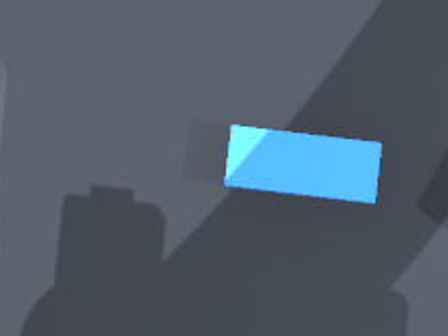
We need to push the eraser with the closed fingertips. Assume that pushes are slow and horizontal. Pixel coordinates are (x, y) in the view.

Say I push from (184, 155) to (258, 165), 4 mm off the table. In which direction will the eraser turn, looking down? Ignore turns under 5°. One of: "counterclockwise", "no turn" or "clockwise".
no turn
